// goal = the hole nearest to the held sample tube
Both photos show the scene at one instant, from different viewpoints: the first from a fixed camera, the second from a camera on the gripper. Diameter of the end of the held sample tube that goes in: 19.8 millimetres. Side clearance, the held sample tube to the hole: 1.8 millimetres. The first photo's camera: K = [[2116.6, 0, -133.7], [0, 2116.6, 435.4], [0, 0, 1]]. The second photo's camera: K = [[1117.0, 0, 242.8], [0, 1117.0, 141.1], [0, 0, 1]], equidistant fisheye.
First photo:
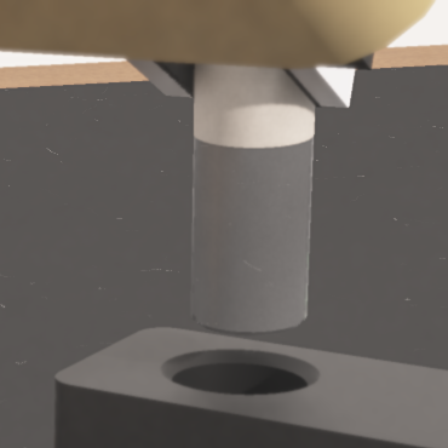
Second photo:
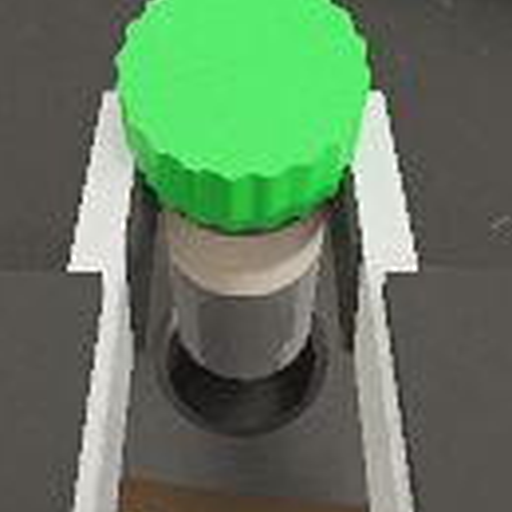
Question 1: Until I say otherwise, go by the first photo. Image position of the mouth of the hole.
(239, 371)

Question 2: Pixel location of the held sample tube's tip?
(248, 319)

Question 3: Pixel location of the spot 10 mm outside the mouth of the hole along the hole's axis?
(242, 315)

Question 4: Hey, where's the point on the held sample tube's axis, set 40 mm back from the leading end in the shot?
(254, 91)

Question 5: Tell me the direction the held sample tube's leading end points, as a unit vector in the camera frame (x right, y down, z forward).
[0.04, 0.93, 0.37]

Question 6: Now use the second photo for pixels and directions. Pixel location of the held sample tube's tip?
(244, 318)

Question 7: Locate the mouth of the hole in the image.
(240, 353)

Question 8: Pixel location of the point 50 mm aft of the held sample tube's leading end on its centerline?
(243, 152)

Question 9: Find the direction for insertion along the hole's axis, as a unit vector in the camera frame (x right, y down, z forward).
[0.00, 0.55, 0.83]

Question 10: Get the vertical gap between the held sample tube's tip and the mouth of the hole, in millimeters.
9.0 mm

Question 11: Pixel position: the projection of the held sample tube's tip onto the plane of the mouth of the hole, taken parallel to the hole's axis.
(244, 342)

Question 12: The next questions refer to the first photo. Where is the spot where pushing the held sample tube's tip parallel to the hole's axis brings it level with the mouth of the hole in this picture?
(245, 368)

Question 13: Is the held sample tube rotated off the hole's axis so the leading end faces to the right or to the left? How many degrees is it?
Right, 1°

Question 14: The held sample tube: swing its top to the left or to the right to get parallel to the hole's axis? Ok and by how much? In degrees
Right, 1°

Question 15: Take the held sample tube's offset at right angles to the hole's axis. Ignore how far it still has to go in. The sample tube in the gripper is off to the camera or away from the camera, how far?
Away from the camera, 1.8 mm.

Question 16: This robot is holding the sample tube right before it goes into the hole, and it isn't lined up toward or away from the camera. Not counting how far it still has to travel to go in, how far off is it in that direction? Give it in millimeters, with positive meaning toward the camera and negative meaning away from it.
-1.8 mm

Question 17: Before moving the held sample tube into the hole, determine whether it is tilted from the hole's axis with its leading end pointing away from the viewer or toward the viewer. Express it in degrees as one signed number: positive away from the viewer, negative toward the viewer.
3

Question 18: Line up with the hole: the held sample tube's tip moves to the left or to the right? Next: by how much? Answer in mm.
Left, 1.0 mm

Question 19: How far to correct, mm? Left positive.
1.0 mm

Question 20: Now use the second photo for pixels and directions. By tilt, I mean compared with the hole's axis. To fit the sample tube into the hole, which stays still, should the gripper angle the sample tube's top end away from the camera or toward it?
Angle the top end 3 degrees away from the camera.
